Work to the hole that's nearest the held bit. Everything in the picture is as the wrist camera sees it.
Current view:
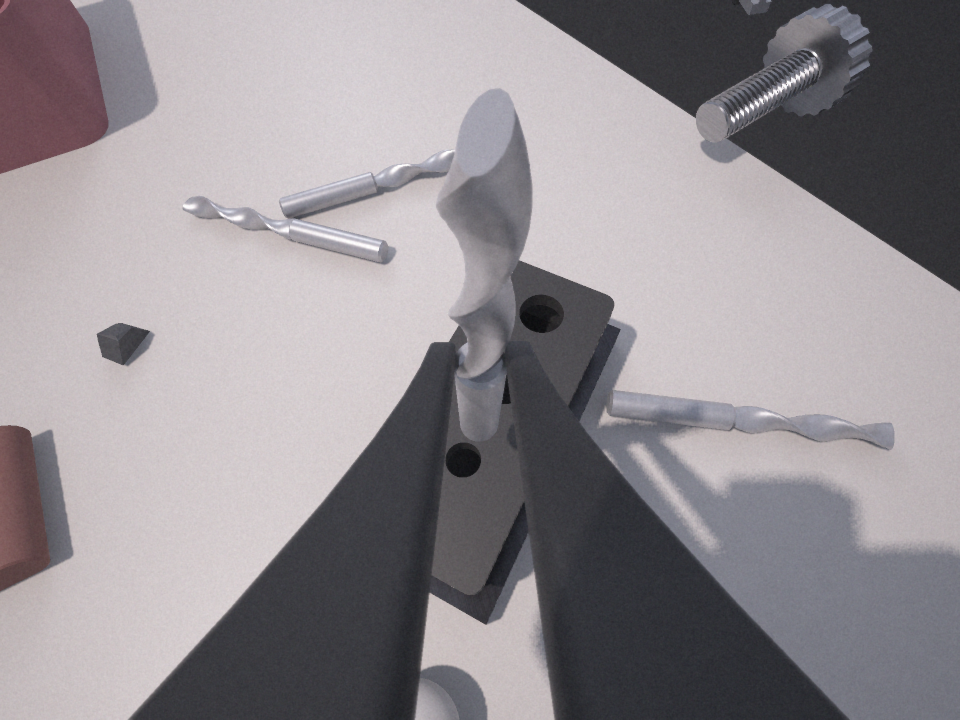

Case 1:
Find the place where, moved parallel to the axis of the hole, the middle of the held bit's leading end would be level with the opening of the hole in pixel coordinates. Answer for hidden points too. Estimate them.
(482, 452)
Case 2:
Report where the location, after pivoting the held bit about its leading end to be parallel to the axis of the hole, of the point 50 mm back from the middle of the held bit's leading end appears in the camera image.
(469, 338)
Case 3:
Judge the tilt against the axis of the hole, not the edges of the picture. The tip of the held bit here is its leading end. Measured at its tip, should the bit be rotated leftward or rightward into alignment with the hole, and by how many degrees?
Rightward, 2°
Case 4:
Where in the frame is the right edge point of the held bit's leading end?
(494, 421)
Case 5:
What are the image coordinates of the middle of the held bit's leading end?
(479, 423)
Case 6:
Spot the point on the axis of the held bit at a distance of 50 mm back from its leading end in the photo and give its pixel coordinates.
(480, 358)
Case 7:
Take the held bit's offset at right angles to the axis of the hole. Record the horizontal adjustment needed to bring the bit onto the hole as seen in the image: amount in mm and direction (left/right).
6 mm left
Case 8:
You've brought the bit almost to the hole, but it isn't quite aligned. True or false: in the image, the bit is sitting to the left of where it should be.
False
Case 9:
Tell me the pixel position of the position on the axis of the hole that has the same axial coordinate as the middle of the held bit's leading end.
(456, 431)
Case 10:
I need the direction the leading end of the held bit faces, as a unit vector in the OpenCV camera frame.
[-0.01, 0.36, 0.93]
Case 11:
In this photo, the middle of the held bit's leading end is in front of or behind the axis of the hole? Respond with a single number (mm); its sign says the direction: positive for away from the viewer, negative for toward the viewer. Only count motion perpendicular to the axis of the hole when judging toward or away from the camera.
1
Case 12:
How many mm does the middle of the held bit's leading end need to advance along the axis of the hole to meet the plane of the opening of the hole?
29 mm
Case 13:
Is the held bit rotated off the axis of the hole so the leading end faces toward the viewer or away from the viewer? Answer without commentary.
away
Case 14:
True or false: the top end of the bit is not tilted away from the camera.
True
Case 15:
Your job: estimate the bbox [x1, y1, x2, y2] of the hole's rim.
[445, 442, 481, 477]
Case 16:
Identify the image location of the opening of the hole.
(463, 459)
